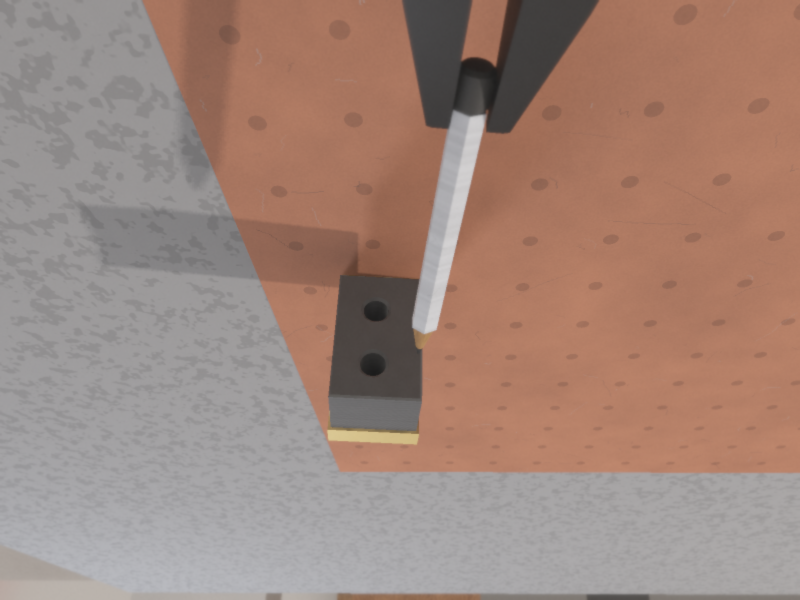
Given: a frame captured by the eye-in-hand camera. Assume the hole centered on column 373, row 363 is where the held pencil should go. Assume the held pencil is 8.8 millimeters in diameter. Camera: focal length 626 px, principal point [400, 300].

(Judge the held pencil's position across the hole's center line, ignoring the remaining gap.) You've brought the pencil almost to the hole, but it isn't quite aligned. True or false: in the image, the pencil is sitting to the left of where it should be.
False
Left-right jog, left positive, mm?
15.1 mm
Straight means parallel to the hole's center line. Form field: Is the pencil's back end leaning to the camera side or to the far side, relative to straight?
The back end leans 8° to the far side.
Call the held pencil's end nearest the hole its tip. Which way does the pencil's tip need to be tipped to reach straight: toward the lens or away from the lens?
Away from the lens, by 8°.
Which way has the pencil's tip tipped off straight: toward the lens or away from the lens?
Toward the lens, by 8°.
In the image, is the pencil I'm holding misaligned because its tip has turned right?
No
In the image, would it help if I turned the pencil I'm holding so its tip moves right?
Yes
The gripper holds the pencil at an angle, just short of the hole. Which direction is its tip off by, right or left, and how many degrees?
Left, 2 degrees
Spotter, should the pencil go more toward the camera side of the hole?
No
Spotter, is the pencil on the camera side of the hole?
Yes
